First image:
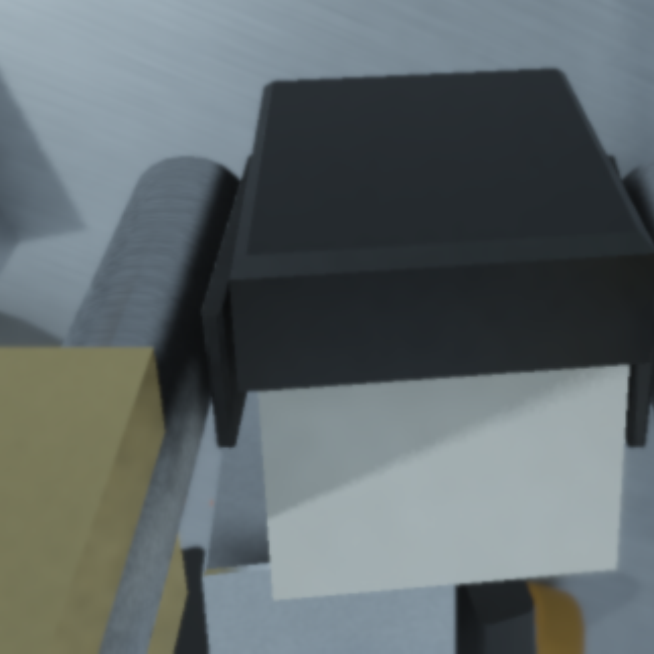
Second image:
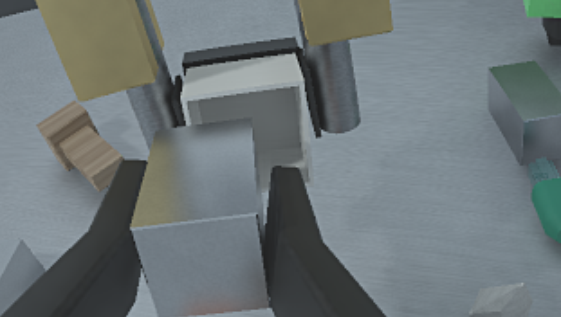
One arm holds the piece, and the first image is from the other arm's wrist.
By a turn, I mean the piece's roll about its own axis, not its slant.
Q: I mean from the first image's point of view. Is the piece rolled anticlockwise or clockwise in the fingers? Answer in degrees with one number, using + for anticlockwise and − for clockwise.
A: -11
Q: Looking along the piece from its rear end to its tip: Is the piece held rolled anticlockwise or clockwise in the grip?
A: Anticlockwise
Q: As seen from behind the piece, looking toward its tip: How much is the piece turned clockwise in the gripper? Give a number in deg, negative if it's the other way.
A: -11
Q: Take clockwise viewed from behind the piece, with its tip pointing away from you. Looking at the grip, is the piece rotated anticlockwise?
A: Yes
